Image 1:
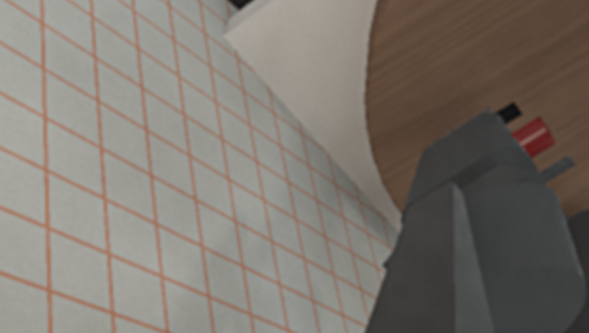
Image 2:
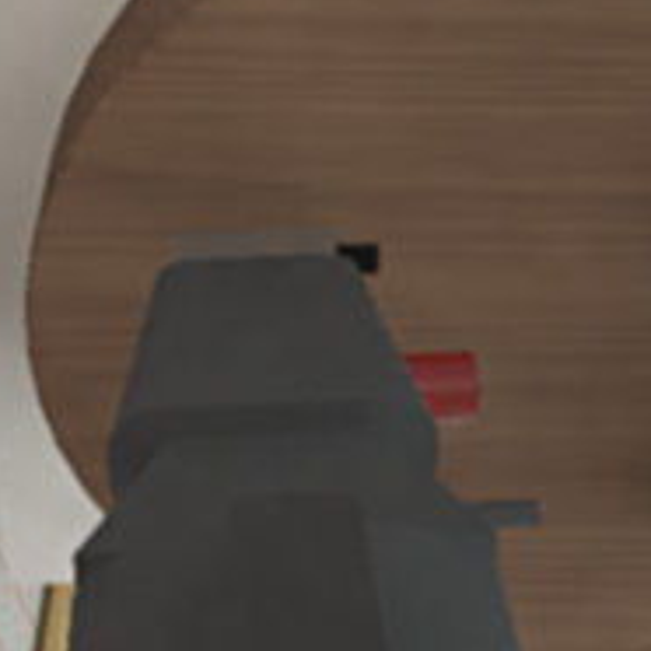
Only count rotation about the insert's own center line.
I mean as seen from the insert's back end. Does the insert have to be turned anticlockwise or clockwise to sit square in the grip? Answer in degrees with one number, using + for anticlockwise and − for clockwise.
0
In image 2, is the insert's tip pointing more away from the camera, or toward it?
away
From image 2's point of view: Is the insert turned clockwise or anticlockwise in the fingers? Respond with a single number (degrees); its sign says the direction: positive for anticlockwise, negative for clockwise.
0
